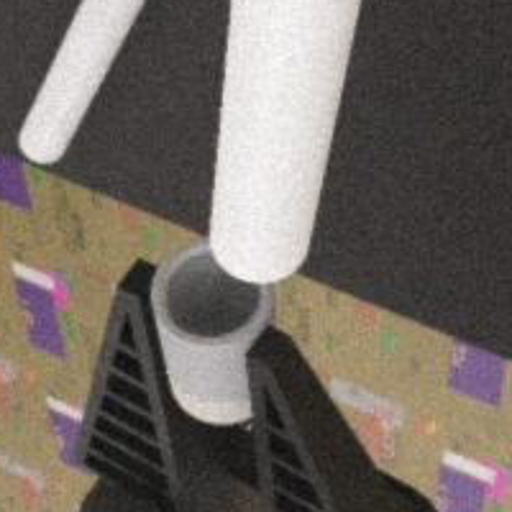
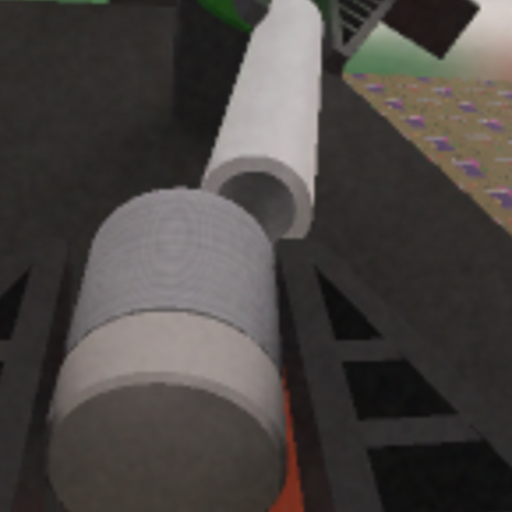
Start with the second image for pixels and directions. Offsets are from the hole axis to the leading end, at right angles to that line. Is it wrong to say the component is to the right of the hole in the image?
No

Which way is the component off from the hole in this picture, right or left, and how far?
Right, 9.3 mm

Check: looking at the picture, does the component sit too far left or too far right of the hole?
Too far right

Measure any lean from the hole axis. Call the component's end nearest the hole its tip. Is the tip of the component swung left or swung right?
It's swung left.

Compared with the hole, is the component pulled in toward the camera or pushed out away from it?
Pushed out

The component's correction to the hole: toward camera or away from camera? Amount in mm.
Toward camera, 2.9 mm.

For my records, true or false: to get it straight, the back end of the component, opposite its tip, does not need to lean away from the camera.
True

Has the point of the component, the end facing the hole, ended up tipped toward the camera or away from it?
Toward the camera
